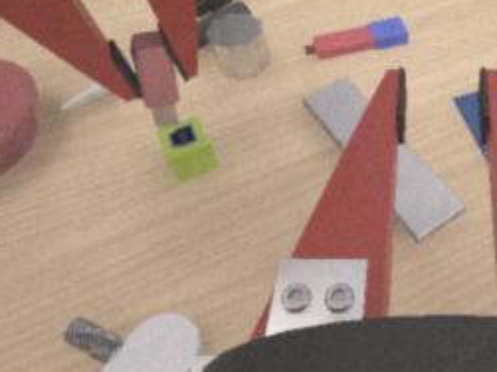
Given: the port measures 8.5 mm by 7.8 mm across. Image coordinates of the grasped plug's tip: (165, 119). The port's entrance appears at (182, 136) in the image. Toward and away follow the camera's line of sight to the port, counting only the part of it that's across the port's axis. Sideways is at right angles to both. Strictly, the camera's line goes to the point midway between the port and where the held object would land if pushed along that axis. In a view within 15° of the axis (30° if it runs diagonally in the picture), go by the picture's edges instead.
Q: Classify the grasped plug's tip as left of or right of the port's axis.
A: Left
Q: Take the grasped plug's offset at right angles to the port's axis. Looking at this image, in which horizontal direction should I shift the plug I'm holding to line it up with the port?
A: To the right.
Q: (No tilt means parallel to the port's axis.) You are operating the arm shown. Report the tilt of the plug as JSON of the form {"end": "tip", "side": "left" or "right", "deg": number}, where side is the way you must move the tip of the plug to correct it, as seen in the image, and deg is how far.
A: {"end": "tip", "side": "right", "deg": 10}
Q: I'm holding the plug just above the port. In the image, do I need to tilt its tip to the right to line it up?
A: Yes
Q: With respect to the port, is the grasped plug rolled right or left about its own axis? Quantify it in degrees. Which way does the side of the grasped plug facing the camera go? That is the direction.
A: Hard to tell from this view: somewhere between 6 degrees left and 24 degrees right. A closer look or another angle would help.
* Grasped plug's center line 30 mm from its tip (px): (151, 55)
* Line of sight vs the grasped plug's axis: 45 degrees
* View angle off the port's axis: 43 degrees
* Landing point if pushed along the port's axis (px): (176, 138)
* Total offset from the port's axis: 2.3 mm
